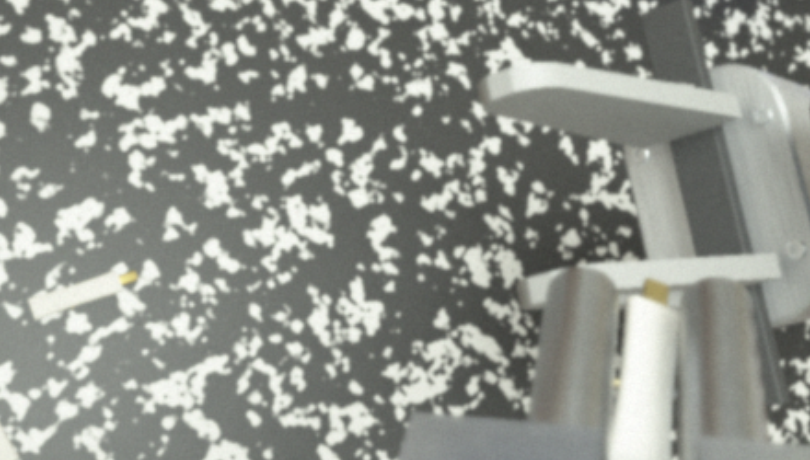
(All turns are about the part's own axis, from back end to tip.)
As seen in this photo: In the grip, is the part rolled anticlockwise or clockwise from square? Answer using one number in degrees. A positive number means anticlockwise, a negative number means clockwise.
-17
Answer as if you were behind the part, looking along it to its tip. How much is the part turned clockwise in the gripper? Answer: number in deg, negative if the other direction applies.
17
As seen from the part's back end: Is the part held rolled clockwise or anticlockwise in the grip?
clockwise
